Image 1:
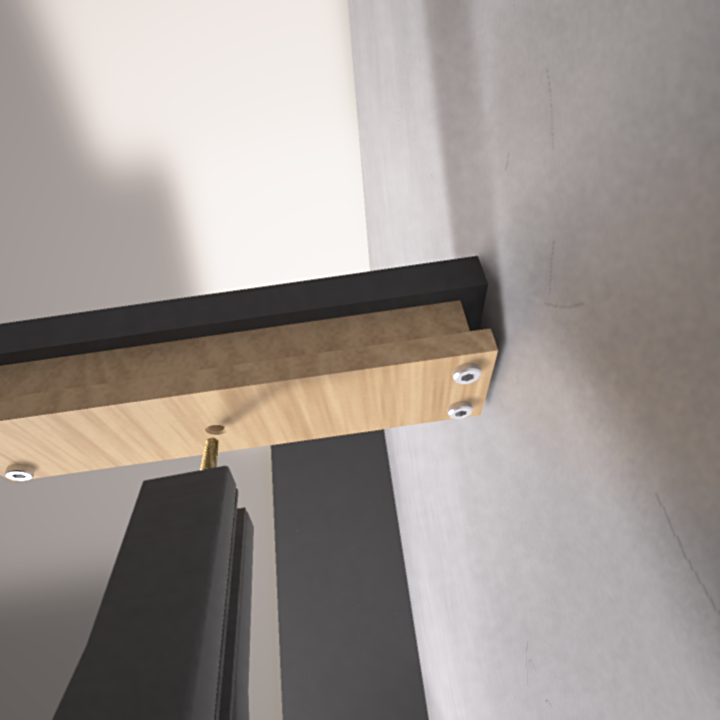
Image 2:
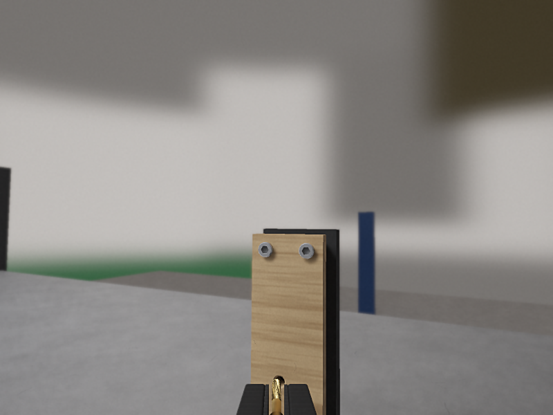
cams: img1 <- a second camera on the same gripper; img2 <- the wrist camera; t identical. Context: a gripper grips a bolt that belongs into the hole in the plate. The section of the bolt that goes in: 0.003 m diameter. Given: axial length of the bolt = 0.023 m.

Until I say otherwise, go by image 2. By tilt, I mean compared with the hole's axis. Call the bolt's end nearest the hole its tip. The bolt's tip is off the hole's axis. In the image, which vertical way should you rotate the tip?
Down

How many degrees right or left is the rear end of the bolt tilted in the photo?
20° right.

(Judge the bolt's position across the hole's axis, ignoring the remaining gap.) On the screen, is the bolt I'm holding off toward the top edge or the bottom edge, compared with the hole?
top
